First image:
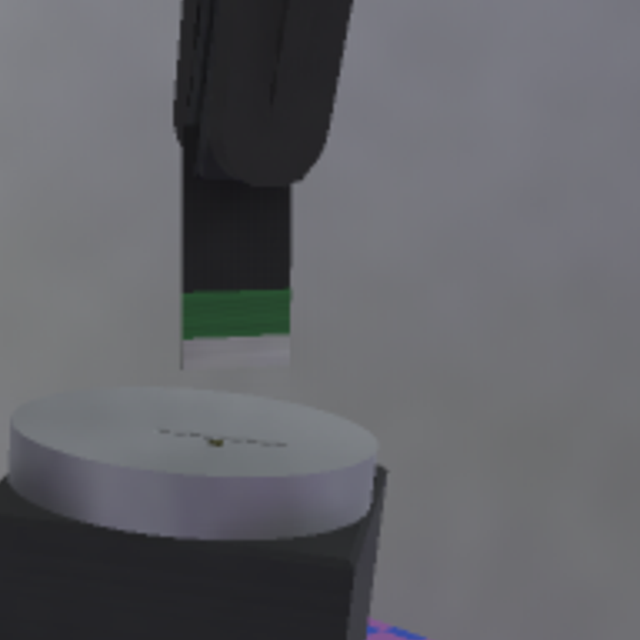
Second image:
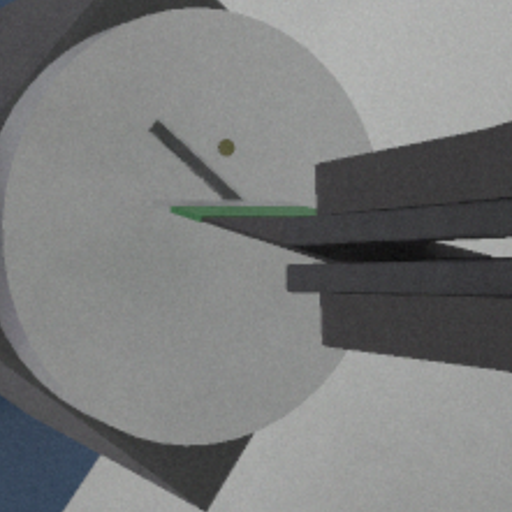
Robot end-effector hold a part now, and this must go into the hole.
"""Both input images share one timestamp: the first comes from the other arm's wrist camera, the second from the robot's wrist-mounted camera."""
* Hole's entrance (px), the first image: (221, 437)
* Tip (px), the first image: (236, 367)
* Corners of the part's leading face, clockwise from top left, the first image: (182, 370), (287, 364), (289, 364), (184, 370)
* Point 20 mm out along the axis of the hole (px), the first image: (235, 285)
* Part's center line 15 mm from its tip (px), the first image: (237, 251)
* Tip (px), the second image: (220, 203)
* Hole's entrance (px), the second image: (207, 173)
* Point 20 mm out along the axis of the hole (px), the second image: (308, 169)
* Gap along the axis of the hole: 8.6 mm
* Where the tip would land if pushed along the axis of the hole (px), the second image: (181, 202)
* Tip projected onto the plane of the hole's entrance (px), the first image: (230, 430)

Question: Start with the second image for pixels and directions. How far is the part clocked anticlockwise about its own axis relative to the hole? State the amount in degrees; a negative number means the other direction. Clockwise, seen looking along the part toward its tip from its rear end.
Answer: +38

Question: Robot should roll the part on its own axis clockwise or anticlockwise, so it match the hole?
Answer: clockwise

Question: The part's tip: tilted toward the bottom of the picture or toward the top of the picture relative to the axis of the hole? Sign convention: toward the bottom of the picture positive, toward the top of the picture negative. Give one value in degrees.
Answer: -8

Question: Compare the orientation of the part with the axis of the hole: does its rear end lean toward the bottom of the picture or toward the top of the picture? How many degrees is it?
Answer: 8 degrees down

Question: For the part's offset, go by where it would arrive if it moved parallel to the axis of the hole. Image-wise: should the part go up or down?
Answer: Up

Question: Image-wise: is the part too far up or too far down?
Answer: Too far down

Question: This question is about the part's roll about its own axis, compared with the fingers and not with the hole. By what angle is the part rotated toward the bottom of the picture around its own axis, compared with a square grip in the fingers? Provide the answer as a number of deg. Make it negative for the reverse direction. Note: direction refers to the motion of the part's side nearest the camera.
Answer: 0

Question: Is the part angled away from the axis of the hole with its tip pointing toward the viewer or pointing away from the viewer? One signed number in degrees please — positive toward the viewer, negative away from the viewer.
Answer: +1

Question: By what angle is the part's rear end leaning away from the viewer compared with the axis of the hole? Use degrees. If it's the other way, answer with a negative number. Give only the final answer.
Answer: +1

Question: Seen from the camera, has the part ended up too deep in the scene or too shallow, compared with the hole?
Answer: Too shallow

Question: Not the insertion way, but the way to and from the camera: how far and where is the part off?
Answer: 3.3 mm too close to the camera
